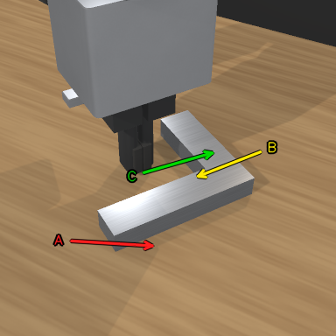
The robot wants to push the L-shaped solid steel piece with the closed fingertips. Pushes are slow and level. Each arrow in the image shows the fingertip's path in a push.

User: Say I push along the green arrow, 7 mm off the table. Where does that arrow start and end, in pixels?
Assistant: From [143, 172] to [212, 152]

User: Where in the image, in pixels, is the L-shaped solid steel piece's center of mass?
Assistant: [185, 179]

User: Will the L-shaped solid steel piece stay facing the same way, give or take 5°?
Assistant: No.
